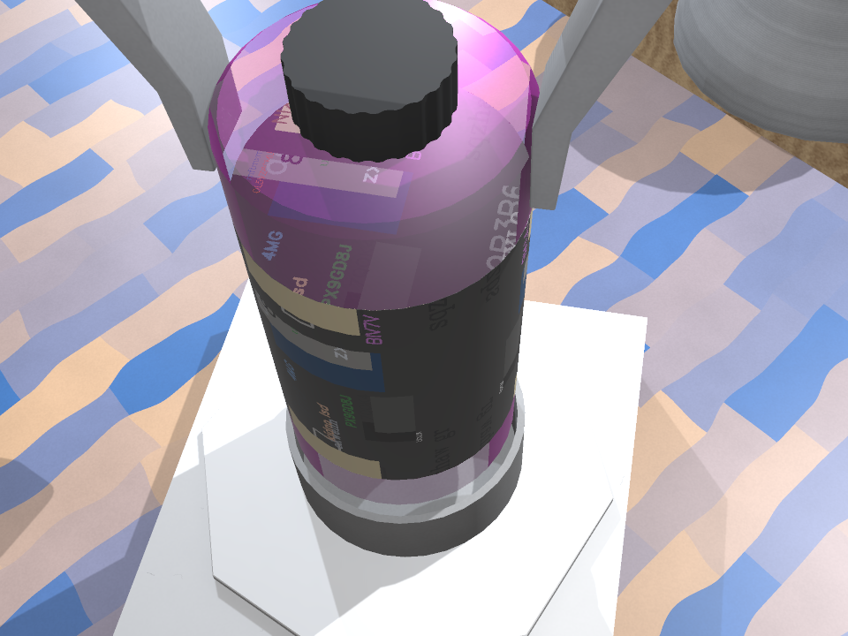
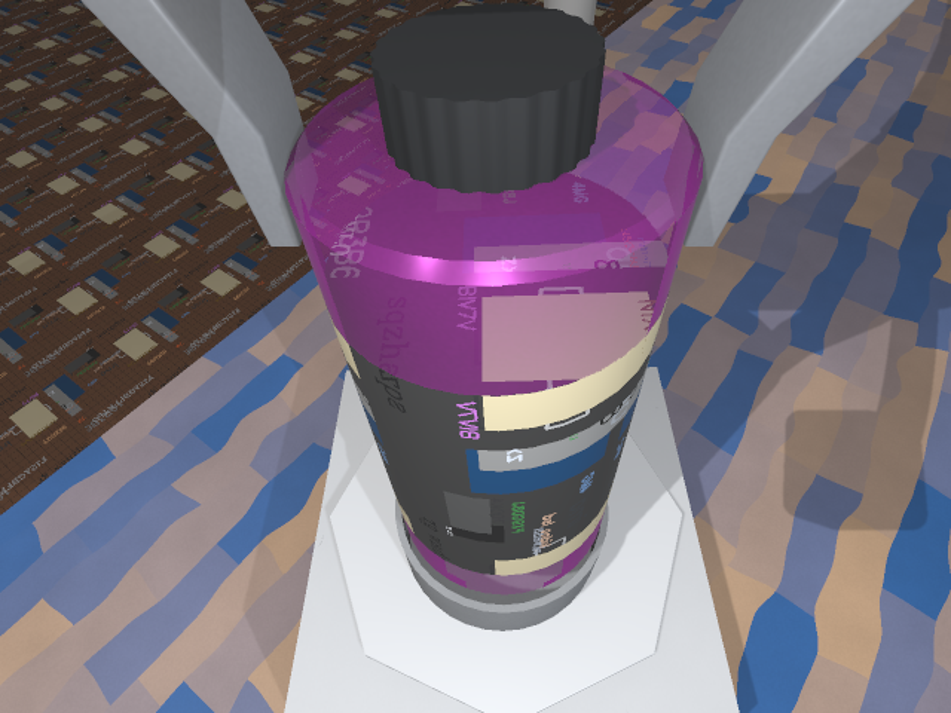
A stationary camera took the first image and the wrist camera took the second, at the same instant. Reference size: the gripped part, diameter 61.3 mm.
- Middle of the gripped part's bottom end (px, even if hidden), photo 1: (402, 403)
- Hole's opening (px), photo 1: (405, 411)
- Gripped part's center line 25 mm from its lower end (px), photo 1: (398, 358)
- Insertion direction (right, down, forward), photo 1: [0.05, 0.57, 0.82]
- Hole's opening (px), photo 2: (501, 499)
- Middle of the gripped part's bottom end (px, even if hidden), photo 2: (502, 494)
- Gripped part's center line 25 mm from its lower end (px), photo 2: (501, 453)
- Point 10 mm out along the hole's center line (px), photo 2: (501, 486)
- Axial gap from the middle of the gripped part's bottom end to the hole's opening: 4.2 mm
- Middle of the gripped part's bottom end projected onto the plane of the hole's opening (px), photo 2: (502, 500)
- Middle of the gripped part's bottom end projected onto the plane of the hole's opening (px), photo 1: (403, 411)
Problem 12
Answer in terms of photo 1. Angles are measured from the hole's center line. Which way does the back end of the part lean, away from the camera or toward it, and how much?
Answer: Toward the camera, 2 degrees.
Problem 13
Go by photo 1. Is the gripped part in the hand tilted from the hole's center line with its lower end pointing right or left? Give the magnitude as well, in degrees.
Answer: 1 degree left
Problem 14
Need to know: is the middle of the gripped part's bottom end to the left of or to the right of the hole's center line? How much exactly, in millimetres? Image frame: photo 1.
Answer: 0.3 mm left
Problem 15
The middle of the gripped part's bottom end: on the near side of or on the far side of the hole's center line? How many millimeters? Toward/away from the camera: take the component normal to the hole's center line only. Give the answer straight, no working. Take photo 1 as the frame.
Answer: 0.2 mm to the far side
